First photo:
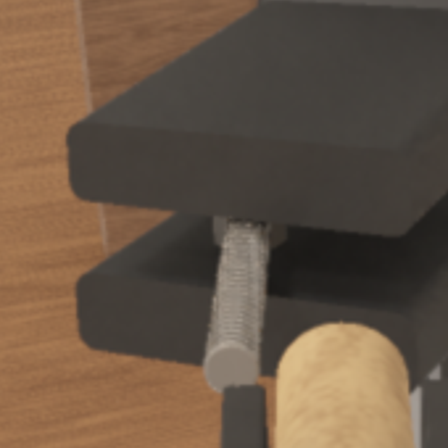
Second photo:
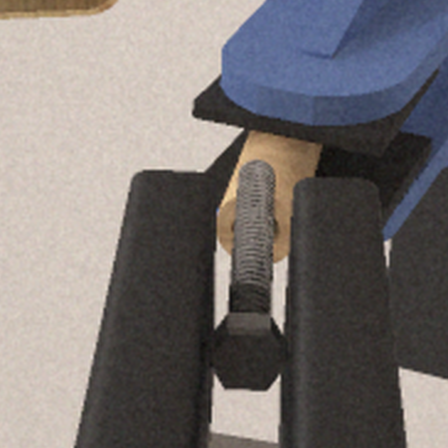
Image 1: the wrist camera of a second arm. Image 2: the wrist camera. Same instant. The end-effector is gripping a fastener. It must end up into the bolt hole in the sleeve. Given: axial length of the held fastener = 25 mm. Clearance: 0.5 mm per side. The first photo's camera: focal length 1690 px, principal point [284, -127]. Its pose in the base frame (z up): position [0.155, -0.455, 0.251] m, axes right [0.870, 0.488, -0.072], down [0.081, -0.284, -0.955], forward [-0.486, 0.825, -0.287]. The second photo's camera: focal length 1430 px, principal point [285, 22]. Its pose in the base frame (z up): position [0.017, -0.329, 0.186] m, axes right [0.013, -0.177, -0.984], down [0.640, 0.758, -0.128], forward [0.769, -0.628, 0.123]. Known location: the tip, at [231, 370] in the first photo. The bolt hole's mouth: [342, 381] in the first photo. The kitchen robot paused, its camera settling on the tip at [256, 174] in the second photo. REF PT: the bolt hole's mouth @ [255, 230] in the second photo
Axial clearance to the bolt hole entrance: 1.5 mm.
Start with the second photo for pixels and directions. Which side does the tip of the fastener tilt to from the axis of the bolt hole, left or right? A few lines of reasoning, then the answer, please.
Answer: Tip at [256, 174]
20 mm back along its center line: [249, 317]
If it were straight, that would be at [207, 313]
The difference has a component of 41.4 px right
At about 15.17 px/mm, that's 41.4 / 15.17 = 2.7 mm
Its tail end leans asin(2.7 / 20) = 8° that way, so its tip points left
Answer: Left
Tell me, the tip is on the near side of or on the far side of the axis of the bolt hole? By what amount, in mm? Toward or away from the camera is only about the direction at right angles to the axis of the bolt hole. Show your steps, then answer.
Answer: The second photo: tip at [256, 174], bolt hole at [255, 230]
The first photo: tip at [231, 370], bolt hole at [342, 381]
Let g be the gap along the axis, d the offset away from the second photo's camera, and s the offset to the right in the second photo
s ≈ -1.4 mm
In the second photo it looks -4.1 mm out along the axis: 0.51 g + 0.86 d + 0.01 s = -4.1
In the first photo it looks -5.8 mm across the axis (right is positive): 0.97 d + 0.25 s = -5.8
Solving: g = 1.5 mm, d = -5.6 mm
Answer: 5.6 mm to the near side
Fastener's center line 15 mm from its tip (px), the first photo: [243, 266]
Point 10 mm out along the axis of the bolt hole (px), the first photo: [338, 283]
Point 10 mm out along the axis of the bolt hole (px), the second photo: [233, 295]
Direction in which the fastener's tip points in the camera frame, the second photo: [0.01, -0.37, 0.93]
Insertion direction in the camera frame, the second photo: [0.15, -0.36, 0.92]
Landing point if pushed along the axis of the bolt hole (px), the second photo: [259, 166]
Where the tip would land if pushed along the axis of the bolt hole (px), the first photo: [229, 386]
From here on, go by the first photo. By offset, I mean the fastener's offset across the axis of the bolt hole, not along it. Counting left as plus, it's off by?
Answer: 5.8 mm
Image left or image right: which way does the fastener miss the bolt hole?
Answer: Image left
